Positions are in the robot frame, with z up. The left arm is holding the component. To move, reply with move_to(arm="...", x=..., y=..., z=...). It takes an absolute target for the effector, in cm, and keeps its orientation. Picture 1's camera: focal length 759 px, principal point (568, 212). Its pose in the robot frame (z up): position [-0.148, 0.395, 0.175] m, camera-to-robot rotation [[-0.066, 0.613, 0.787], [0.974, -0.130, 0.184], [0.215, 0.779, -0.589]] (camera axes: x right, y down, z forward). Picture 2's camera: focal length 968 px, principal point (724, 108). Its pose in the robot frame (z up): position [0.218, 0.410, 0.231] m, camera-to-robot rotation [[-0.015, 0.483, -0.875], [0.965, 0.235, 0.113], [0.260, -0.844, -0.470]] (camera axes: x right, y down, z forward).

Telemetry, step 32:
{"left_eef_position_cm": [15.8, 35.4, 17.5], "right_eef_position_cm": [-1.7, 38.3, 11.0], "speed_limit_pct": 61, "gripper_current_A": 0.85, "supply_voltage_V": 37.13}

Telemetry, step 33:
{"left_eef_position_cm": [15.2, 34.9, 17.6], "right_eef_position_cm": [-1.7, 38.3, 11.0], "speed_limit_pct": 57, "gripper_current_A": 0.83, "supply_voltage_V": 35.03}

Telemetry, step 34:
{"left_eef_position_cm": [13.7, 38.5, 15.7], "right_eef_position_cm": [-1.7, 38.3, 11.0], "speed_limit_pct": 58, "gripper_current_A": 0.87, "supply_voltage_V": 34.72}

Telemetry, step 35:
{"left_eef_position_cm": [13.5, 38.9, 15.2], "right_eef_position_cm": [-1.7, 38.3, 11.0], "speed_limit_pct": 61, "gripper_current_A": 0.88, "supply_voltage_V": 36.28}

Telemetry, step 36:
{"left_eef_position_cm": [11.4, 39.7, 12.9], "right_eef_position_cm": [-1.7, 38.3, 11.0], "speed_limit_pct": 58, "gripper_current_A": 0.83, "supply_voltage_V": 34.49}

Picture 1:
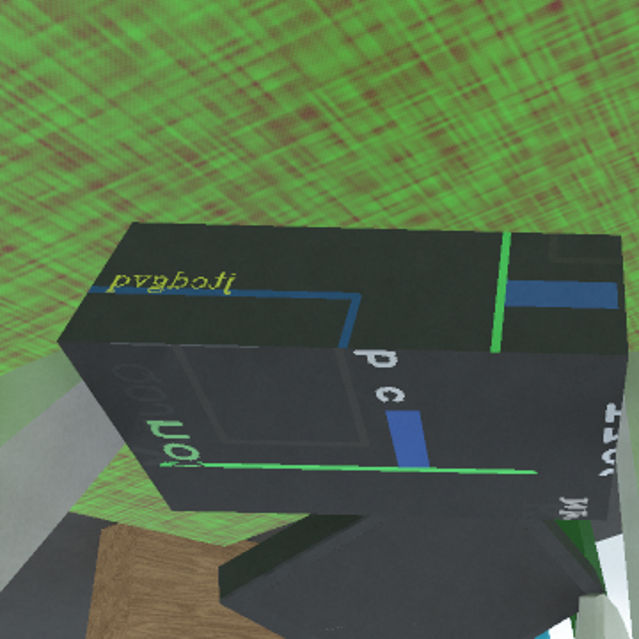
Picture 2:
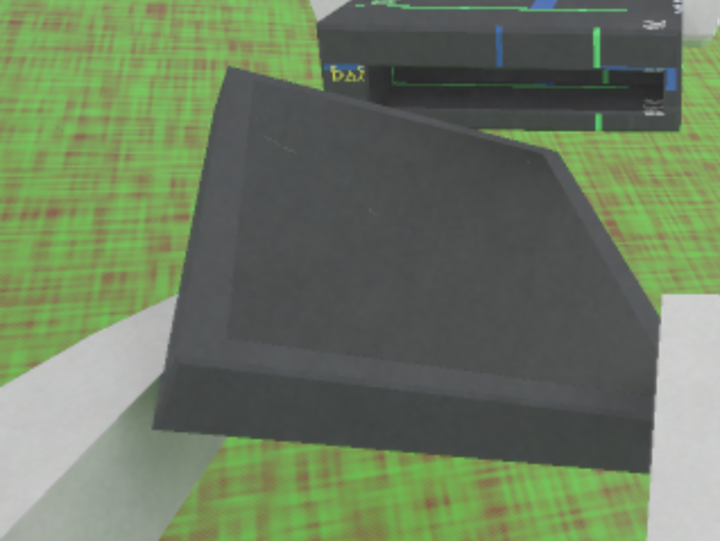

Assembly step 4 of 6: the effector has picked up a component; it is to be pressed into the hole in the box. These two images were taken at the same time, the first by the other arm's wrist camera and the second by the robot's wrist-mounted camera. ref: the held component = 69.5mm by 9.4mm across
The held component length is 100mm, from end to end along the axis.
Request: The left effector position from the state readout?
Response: [11.4, 39.7, 12.9]
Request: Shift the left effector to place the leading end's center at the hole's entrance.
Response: move_to(arm="left", x=8.6, y=41.6, z=12.9)
